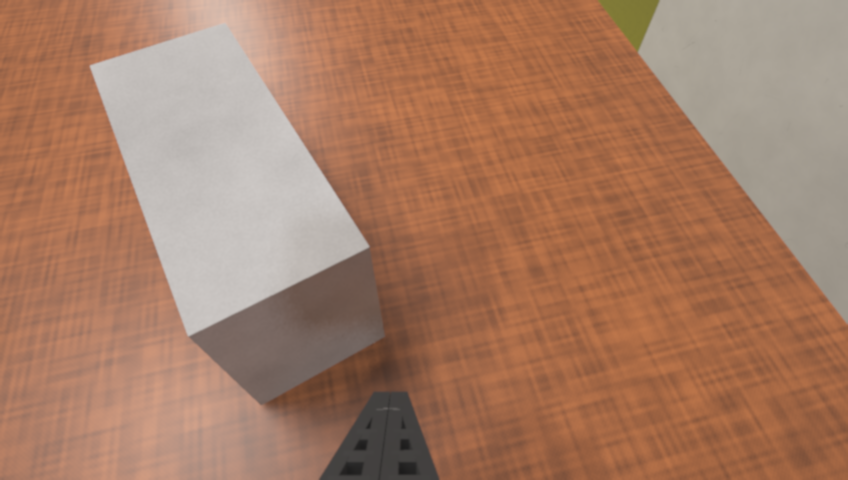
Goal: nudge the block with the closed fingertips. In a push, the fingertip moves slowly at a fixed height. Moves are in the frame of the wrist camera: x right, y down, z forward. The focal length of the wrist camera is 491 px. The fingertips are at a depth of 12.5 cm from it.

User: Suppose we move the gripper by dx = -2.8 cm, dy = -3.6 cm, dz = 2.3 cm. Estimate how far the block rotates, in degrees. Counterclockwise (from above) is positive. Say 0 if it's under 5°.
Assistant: 0

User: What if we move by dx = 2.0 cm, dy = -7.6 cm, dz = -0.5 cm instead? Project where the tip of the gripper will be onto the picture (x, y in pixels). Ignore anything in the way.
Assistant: [472, 100]

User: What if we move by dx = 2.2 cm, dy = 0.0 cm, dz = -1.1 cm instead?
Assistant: [480, 418]

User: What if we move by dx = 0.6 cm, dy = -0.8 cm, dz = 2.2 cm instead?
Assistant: [414, 351]

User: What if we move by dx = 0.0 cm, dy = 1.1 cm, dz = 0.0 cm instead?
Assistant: [390, 445]

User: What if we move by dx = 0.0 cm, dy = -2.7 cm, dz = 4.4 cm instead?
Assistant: [399, 283]

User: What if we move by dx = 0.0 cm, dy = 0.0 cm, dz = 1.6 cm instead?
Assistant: [394, 384]

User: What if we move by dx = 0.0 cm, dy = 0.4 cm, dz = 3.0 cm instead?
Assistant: [397, 384]
